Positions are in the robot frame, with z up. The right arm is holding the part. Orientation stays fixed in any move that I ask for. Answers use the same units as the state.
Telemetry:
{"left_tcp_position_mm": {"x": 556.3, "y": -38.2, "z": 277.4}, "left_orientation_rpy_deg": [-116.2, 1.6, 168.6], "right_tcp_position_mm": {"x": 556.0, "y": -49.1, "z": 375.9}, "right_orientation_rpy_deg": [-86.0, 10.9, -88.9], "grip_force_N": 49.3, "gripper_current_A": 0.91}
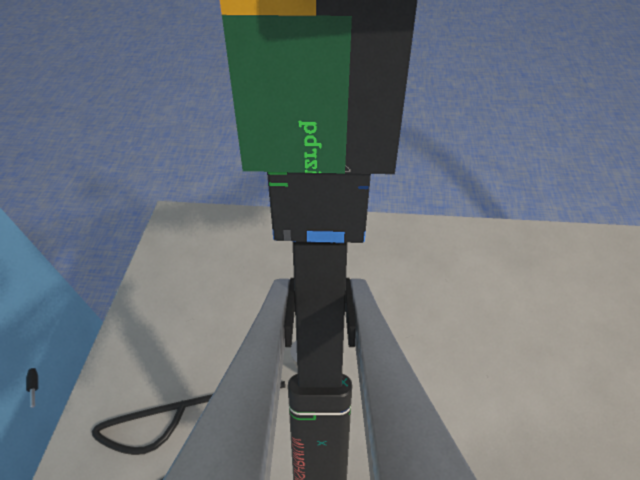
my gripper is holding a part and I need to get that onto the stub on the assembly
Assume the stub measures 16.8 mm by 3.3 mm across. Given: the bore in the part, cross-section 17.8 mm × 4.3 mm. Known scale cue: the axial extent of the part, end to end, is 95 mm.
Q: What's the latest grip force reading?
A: 49.3 N
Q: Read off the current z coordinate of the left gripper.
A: 277.4 mm
